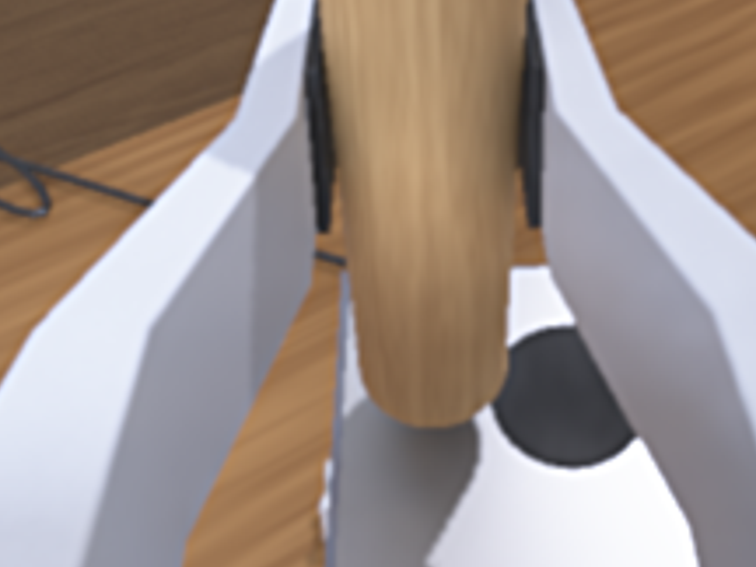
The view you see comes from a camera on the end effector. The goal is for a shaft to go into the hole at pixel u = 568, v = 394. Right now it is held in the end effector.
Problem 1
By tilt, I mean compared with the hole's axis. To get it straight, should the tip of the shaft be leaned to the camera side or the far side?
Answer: Lean it 2° to the far side.
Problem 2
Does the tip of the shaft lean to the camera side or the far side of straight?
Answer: It leans to the camera side, by 2°.
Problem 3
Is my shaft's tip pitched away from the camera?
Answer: No.
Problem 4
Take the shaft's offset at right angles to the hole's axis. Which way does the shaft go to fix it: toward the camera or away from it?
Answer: Away from the camera, 1.6 mm.
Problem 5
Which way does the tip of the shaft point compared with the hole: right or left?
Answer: Left
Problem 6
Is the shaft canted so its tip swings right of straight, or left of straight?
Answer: Left
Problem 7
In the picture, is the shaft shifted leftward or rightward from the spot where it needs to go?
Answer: It's shifted leftward.
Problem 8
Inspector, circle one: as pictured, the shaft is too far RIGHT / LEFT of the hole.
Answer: Left
